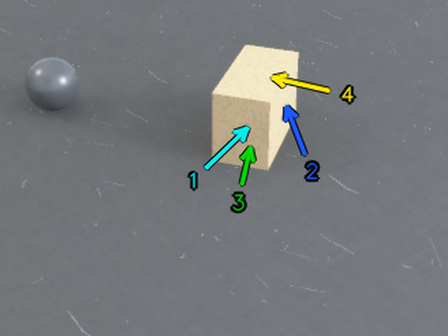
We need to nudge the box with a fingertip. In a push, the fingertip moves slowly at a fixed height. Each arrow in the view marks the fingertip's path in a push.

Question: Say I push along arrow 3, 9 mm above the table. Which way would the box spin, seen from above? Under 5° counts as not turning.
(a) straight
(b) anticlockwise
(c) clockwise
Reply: a

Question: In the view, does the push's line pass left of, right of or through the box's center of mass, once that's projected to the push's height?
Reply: Through it

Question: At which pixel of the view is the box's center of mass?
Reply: [256, 105]

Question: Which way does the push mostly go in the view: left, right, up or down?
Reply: up

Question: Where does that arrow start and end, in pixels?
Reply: From [242, 183] to [250, 148]
